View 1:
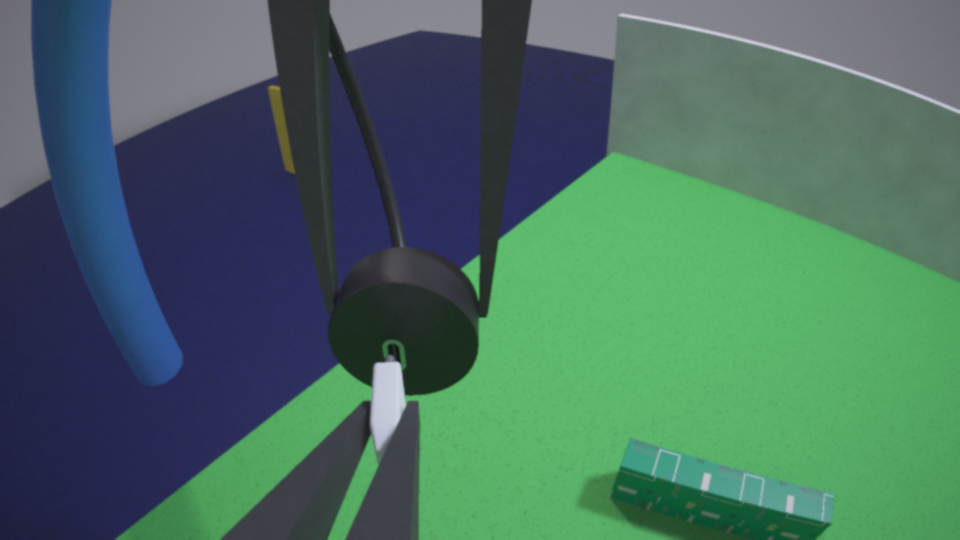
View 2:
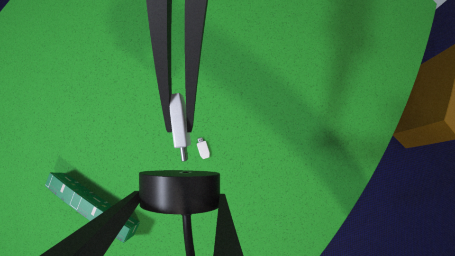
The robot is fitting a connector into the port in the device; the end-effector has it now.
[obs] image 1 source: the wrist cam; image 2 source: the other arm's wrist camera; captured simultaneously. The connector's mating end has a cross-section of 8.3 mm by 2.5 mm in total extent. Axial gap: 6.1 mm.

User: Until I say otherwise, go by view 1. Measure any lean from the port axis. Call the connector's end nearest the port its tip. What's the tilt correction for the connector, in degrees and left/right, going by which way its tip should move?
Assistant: 5° right
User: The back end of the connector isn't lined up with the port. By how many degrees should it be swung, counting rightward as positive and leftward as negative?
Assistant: -5°
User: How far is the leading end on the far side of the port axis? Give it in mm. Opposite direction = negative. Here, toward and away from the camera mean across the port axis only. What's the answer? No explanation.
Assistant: -2
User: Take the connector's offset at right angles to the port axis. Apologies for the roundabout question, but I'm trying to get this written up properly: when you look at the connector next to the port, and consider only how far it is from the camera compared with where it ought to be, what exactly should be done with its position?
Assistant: Move it farther from the camera
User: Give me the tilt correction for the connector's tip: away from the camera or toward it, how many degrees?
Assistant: Toward the camera, 7°
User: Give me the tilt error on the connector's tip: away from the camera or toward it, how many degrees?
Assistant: Away from the camera, 7°
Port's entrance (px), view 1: (394, 355)
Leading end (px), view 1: (390, 367)
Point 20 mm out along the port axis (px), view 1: (383, 413)
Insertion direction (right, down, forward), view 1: [0.00, -0.55, 0.83]
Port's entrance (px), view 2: (185, 172)
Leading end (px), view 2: (185, 160)
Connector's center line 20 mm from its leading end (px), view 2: (180, 120)
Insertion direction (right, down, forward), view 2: [0.00, 0.99, -0.12]
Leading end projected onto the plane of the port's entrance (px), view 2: (185, 172)
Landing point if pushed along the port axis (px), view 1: (393, 351)
